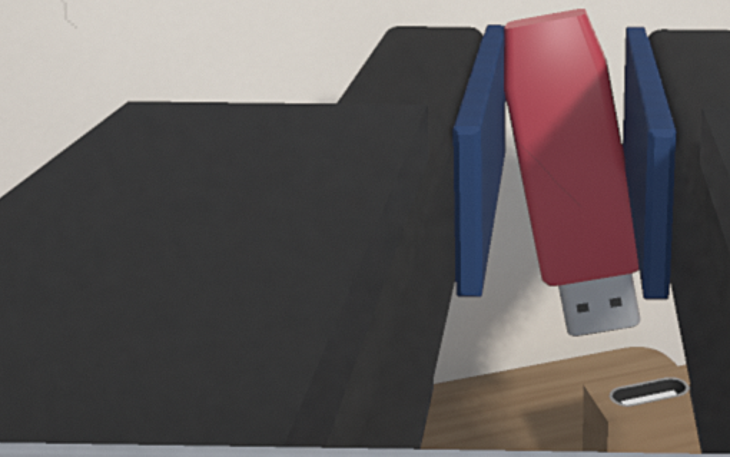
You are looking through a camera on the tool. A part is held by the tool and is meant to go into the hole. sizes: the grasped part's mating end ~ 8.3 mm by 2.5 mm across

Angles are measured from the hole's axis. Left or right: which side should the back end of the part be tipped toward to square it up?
Right

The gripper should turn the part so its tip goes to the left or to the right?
So the tip goes to the left.

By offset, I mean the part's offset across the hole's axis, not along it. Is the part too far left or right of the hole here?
left

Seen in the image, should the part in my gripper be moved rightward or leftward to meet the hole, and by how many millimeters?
Rightward, 5.3 mm

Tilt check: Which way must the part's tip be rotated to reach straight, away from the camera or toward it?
The tip must be rotated 3.2° away from the camera.

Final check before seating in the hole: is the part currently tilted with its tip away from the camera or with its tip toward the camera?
It is tilted with its tip 3.2° toward the camera.

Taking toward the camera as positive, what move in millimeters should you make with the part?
-2.7 mm

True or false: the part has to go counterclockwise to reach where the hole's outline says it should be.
True.
